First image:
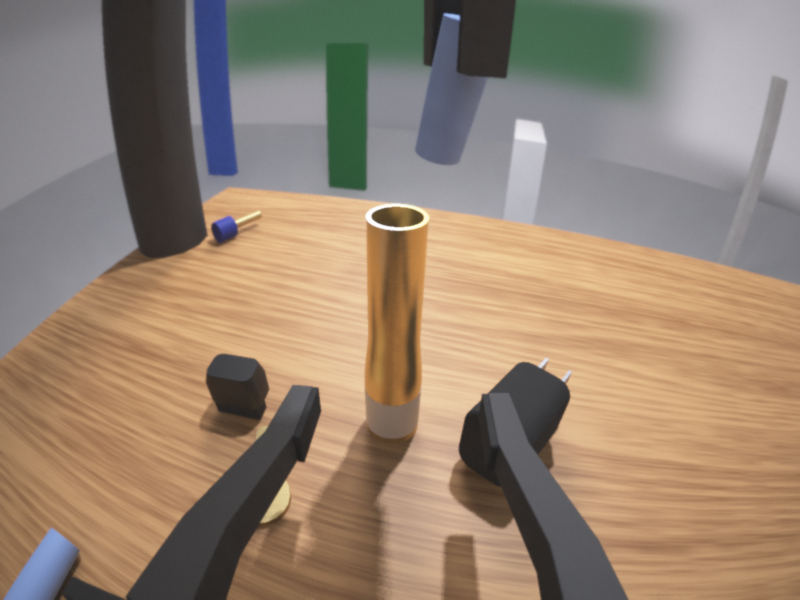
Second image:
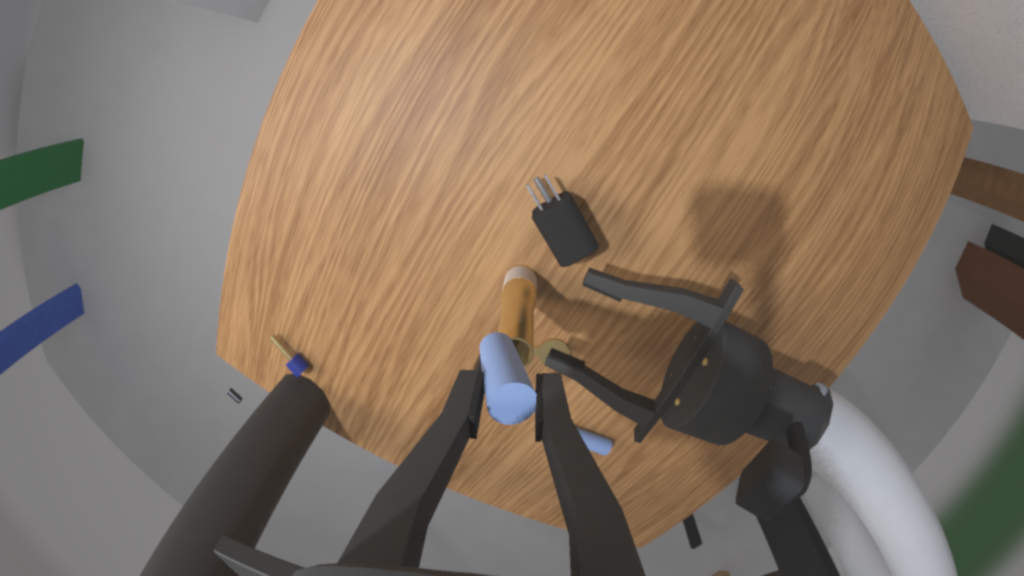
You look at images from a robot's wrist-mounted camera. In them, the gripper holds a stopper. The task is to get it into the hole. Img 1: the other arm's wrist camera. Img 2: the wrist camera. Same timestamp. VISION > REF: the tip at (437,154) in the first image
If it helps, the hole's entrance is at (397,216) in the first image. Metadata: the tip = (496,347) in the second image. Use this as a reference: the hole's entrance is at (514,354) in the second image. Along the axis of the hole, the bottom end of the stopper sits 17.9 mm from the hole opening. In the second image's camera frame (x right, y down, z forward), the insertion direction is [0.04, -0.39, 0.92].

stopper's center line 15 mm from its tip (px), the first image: (449,112)
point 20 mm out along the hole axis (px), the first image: (399,155)
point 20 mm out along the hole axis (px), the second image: (512,377)
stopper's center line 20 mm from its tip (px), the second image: (502,369)
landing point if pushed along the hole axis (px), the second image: (499,328)
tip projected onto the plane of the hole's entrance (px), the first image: (434,204)
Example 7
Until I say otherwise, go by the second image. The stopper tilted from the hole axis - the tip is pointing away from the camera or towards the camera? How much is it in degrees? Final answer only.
7.4° away
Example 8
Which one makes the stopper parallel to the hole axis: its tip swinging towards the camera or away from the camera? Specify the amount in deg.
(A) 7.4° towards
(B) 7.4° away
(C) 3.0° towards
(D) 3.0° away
A
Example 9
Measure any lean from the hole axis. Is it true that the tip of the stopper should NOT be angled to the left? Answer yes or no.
yes
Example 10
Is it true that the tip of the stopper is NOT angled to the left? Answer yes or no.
no
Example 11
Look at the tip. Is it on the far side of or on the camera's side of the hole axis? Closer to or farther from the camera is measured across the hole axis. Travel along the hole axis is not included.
camera's side
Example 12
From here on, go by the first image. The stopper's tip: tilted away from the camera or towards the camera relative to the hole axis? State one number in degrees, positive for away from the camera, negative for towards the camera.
9.6
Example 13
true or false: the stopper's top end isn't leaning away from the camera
true
